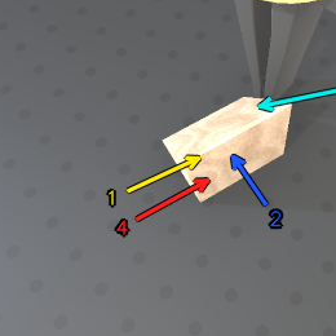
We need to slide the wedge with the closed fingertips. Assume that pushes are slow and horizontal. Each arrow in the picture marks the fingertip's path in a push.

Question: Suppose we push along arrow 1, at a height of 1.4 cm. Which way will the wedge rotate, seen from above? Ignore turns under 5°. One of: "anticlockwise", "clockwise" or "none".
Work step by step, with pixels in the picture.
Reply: The push goes from (128, 190) to (198, 158).
In the picture, it goes mostly right.
The center of mass is at (226, 142).
The push's line passes through the center of mass.
Pushing right, through the center of mass, slides it with almost no turn.
Answer: none
